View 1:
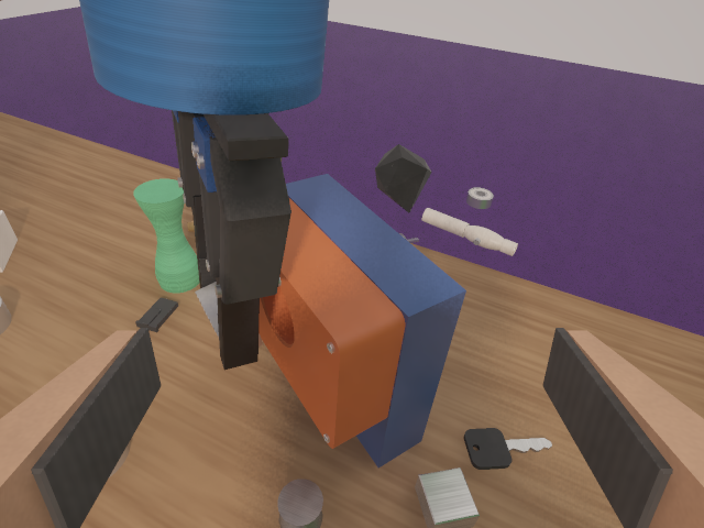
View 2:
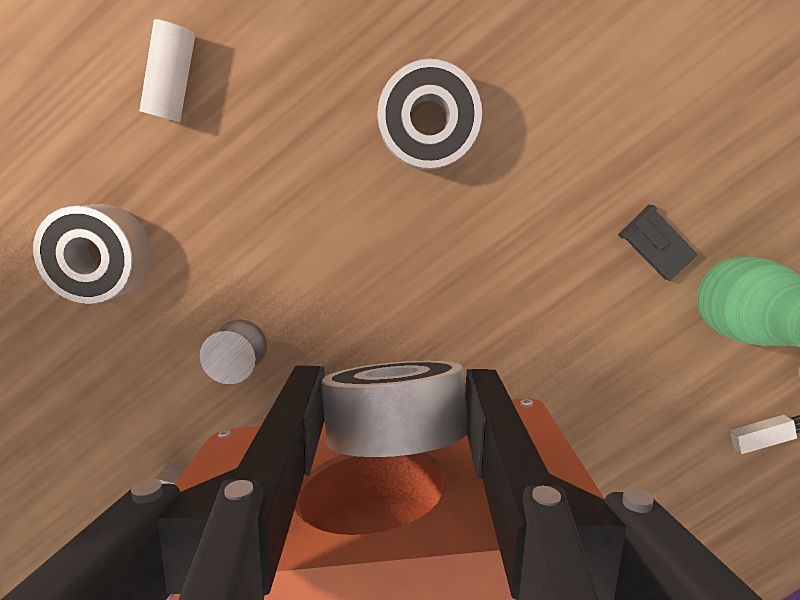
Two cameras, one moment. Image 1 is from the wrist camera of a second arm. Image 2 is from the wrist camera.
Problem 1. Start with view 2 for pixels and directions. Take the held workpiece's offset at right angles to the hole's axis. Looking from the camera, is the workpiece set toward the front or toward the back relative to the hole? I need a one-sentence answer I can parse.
It is set toward the back.
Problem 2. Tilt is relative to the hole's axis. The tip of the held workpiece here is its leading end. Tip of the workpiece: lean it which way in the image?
Right
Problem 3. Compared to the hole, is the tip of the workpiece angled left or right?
Left.
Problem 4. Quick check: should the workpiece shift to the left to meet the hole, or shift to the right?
It should shift to the left.
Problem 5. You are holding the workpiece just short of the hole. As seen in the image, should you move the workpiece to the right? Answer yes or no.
No
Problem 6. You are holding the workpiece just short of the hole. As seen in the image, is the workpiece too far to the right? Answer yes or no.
Yes
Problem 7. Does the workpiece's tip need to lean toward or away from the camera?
It needs to lean away from the camera.
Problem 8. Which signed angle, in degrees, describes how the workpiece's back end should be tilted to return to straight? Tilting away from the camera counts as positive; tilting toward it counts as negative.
-11°
